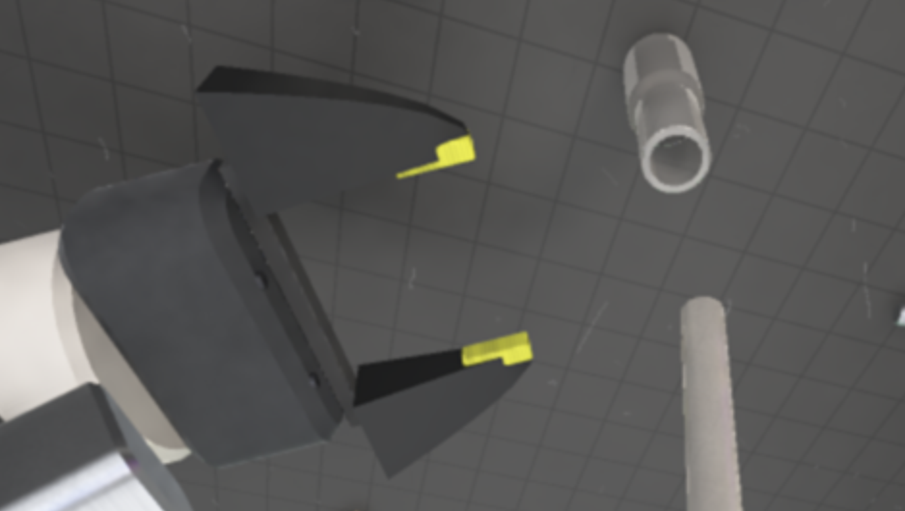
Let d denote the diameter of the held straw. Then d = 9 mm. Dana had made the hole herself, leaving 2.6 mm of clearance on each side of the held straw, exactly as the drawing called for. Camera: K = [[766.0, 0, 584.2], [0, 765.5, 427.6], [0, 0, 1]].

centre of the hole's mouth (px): (675, 161)
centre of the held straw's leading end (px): (702, 313)
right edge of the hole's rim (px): (702, 154)
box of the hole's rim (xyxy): [649, 134, 702, 186]
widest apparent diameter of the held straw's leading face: 43 px
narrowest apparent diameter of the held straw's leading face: 32 px
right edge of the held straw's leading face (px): (723, 309)
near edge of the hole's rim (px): (671, 135)
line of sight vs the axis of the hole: 25.3°
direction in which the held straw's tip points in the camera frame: [0.05, -0.77, 0.63]
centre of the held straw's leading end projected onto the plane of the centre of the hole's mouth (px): (676, 177)

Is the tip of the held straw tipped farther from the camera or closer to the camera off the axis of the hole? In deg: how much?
closer, 5.8°

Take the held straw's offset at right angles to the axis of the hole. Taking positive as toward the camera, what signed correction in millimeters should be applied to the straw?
+5 mm

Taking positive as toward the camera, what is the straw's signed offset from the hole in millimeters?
-5 mm
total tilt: 7.5°
